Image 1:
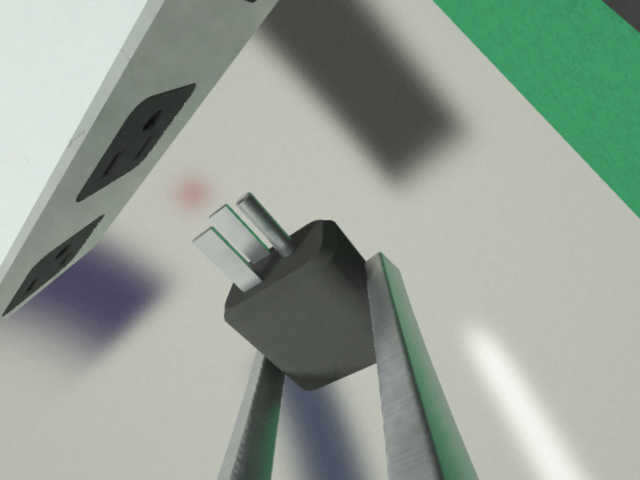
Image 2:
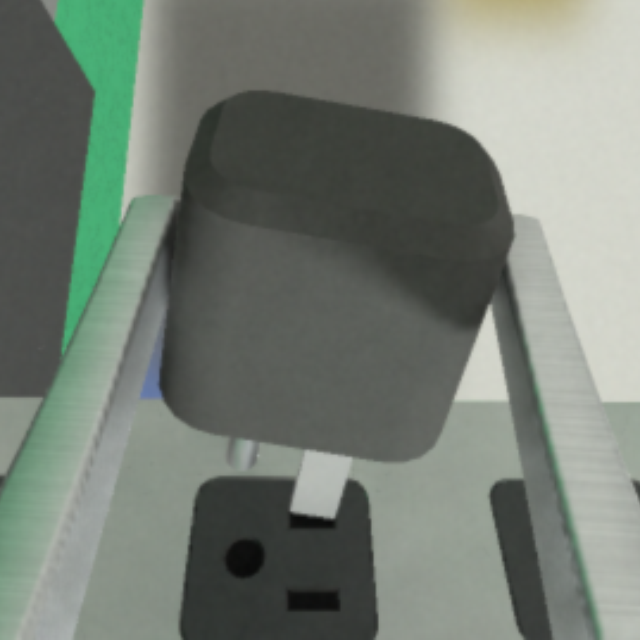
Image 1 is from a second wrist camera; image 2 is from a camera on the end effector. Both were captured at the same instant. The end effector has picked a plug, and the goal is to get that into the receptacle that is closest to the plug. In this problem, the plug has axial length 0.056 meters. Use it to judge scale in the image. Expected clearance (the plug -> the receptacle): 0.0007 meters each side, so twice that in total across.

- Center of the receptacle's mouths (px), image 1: (140, 139)
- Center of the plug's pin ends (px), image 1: (224, 210)
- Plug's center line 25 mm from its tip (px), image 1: (288, 277)
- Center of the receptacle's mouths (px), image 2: (280, 556)
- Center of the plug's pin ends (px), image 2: (279, 464)
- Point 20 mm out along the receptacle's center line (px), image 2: (280, 479)
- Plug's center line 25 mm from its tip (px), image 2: (308, 344)
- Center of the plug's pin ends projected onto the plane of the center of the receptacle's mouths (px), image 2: (279, 557)
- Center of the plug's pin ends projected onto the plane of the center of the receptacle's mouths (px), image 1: (140, 139)

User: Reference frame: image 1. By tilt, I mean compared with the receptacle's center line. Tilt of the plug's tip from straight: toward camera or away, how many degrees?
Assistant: Toward, 6°

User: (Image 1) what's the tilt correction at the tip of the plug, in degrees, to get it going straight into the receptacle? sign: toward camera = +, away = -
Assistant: -6°

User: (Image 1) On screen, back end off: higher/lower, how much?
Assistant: Lower, 7°

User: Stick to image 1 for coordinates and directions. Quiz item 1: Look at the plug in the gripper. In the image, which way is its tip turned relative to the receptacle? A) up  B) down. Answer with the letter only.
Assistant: A

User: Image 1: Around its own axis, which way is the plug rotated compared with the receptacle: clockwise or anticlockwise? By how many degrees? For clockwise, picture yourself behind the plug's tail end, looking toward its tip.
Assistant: Clockwise, 4°
